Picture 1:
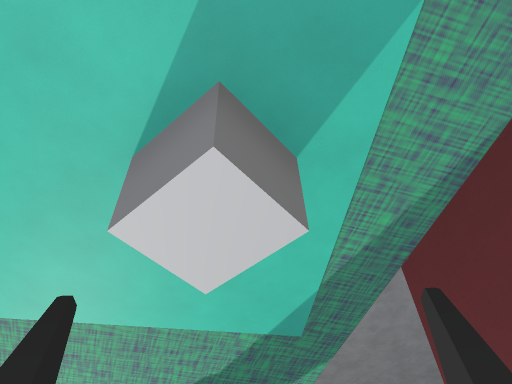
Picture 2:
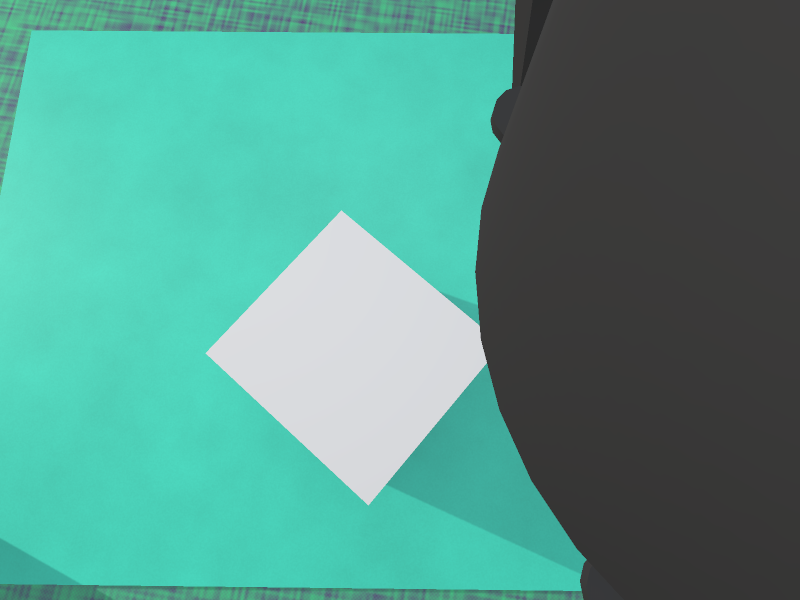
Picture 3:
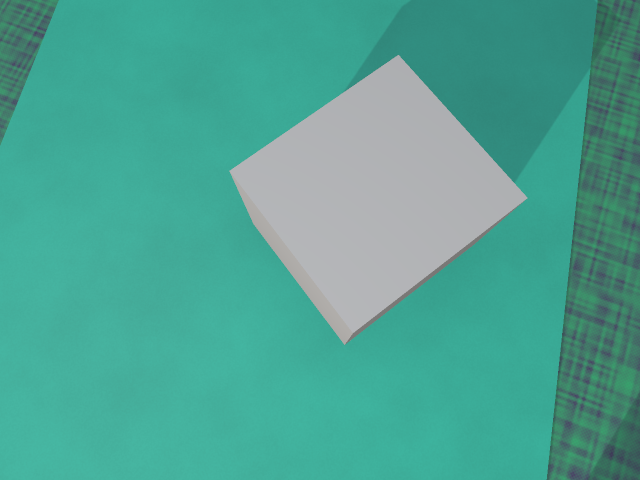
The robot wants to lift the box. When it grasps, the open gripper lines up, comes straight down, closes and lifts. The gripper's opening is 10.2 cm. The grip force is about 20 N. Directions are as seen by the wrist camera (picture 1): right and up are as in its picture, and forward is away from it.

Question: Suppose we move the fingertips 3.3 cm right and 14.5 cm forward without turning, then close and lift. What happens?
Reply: A finger hits the box on the way in.
